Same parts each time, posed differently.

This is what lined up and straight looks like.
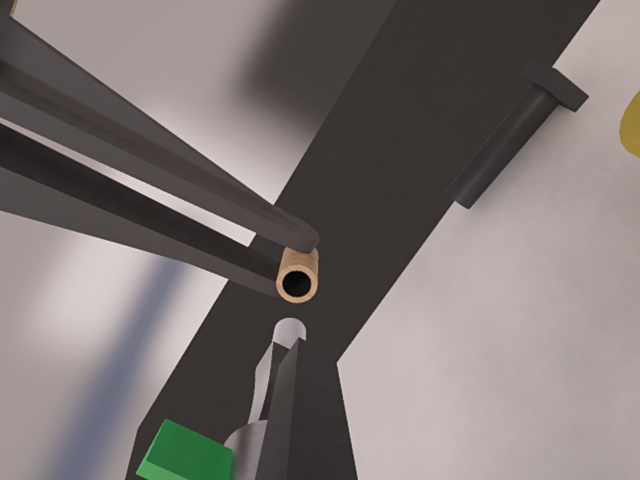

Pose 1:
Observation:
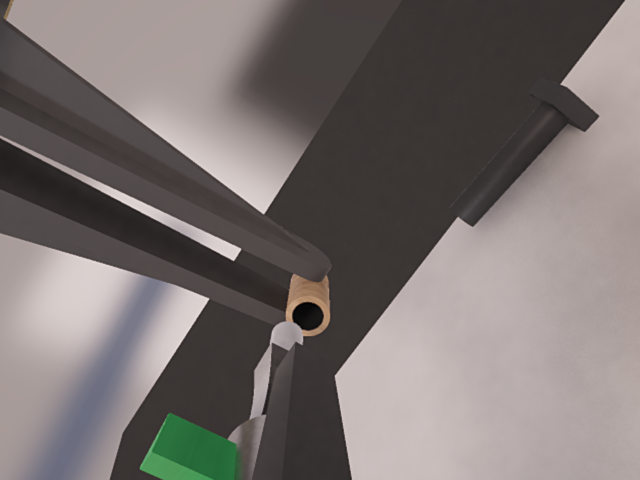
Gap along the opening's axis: 15.5 mm

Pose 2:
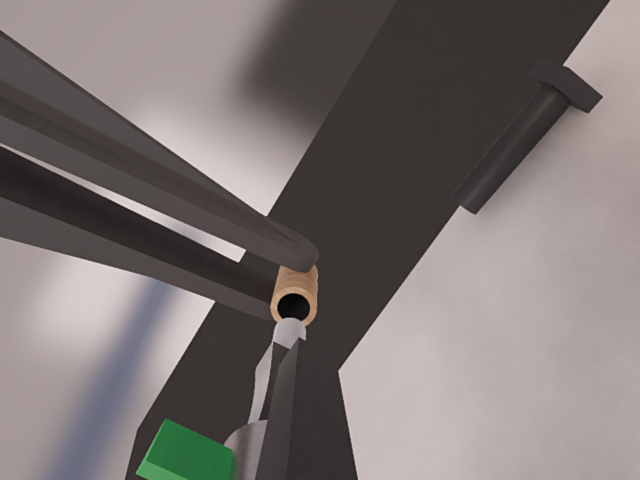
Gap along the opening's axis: 11.6 mm

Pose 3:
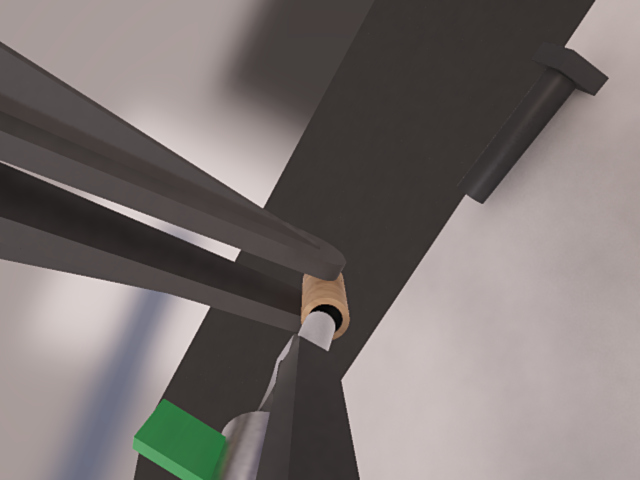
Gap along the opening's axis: 6.6 mm

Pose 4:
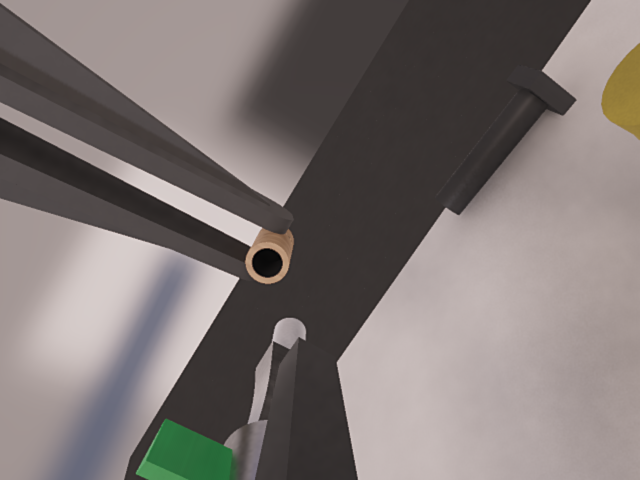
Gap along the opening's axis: 22.0 mm

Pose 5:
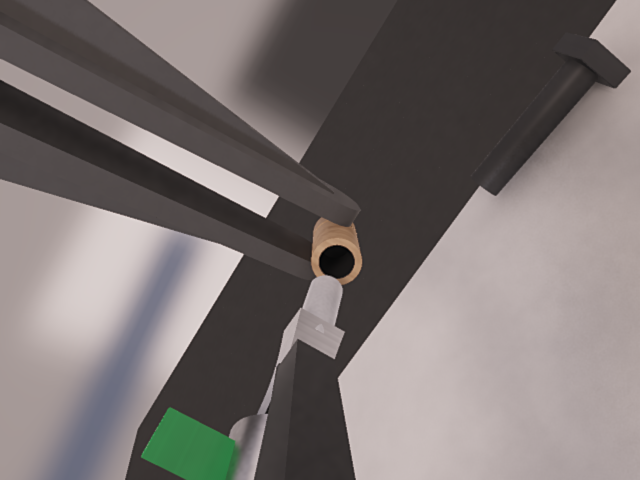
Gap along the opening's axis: 6.8 mm

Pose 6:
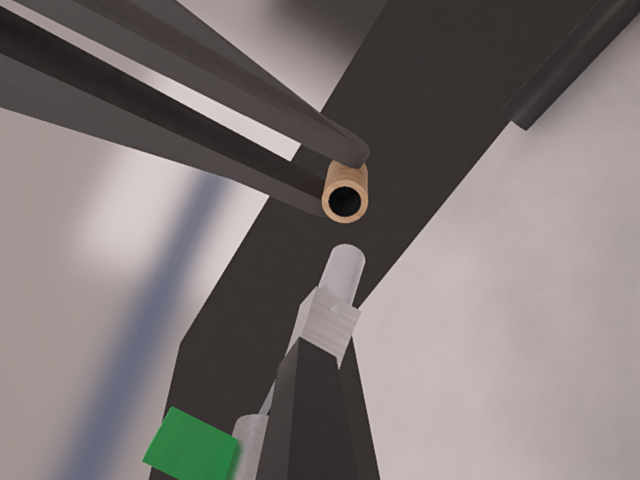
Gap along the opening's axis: 25.1 mm

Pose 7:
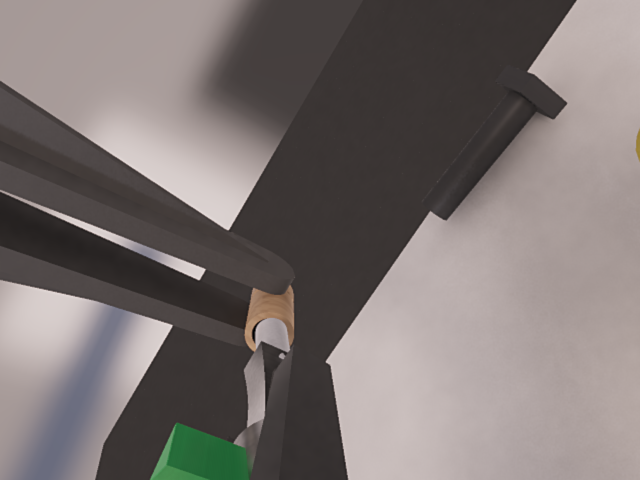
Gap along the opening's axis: 2.9 mm
